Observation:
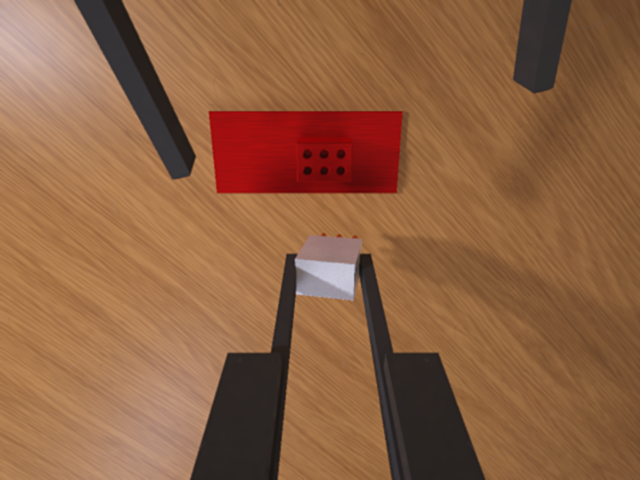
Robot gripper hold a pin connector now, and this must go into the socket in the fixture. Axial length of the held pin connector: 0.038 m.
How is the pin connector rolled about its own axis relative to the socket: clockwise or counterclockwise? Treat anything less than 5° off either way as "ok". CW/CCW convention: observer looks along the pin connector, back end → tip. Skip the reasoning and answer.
ok

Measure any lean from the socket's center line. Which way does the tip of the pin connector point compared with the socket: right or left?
Right

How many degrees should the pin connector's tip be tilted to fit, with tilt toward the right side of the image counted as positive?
-12°

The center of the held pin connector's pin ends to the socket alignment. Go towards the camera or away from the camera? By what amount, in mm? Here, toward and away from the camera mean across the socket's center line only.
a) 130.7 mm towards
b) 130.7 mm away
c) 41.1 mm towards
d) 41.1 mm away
c

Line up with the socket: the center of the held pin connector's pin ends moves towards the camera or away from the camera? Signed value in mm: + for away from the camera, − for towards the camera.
-41.1

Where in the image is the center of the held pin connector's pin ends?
(339, 244)

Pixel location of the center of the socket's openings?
(324, 162)

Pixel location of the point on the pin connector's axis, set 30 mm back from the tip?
(328, 271)

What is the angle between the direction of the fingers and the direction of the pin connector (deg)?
13°

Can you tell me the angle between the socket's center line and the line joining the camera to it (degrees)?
9°

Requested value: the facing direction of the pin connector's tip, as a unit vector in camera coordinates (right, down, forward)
[0.20, -0.38, 0.90]

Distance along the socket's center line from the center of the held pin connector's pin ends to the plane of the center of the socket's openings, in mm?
Unclear when looking along the axis: probably 0 to 13 mm. A look from the side would settle it.
